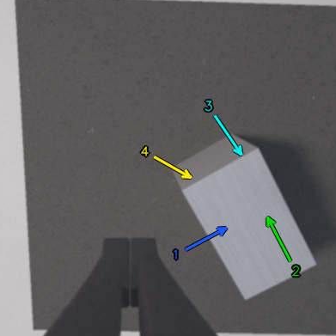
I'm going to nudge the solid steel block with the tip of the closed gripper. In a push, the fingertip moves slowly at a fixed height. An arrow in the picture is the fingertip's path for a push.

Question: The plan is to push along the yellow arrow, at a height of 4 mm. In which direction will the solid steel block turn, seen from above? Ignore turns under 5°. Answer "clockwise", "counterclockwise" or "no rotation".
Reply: no rotation
